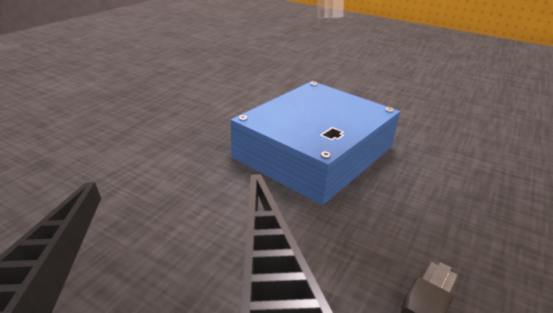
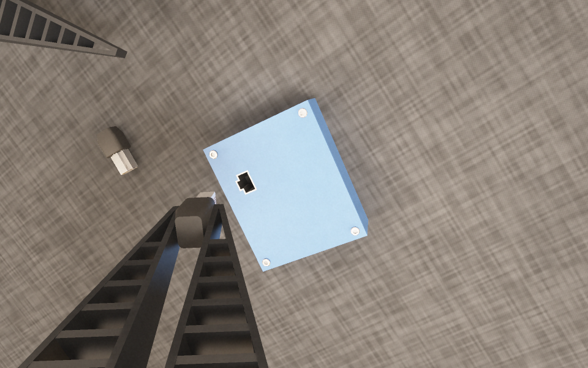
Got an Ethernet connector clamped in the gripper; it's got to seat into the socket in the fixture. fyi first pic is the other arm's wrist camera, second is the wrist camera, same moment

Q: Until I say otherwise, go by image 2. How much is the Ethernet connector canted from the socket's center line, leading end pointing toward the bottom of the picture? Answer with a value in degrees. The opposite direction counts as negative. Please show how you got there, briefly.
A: Leading end at (209, 204)
30 mm back along its center line: (191, 229)
If it were straight, that would be at (176, 227)
The difference has a component of 1.2 px toward the bottom of the picture
At about 2.49 px/mm, that's 1.2 / 2.49 = 0.5 mm
Its back end leans asin(0.5 / 30) = 1° that way, so its leading end points toward the top of the picture
Final answer: -1
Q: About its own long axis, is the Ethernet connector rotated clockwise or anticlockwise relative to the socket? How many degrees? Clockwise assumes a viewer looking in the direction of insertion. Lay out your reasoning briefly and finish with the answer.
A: Across its leading end, its midline runs from (199, 204) to (218, 203)
Matched to the socket, that would run from (200, 207) to (217, 200)
So it's rolled about 22° clockwise
Final answer: Clockwise, 22 degrees
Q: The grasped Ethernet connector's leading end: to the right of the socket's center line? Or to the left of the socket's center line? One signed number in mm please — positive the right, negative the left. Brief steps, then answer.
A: Leading end at (209, 204), socket at (246, 182)
Gap along the axis ≈ 67.3 mm
Pushed straight in, it lands at (254, 171)
Its miss has a component of 8.0 px to the right
Scale that way ≈ 1.54 px/mm
Offset = 8.0 / 1.54 = 5.2 mm
Final answer: 5.2
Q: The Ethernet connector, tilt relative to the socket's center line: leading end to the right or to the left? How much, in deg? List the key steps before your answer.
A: Leading end at (209, 204)
30 mm back along its center line: (191, 229)
If it were straight, that would be at (176, 227)
The difference has a component of 14.4 px to the right
At about 2.45 px/mm, that's 14.4 / 2.45 = 5.9 mm
Its back end leans asin(5.9 / 30) = 11° that way, so its leading end points to the left
Final answer: Left, 11 degrees
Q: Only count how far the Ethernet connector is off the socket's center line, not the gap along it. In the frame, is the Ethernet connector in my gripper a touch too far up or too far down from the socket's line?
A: up
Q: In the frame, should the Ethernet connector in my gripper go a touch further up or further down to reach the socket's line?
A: down
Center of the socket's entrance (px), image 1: (332, 133)
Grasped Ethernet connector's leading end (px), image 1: (330, 17)
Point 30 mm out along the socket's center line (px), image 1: (338, 87)
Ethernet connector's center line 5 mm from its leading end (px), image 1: (330, 7)
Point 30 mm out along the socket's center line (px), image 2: (229, 195)
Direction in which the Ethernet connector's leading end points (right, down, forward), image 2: [0.01, -0.27, 0.96]
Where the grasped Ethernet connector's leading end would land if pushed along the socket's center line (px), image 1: (317, 131)
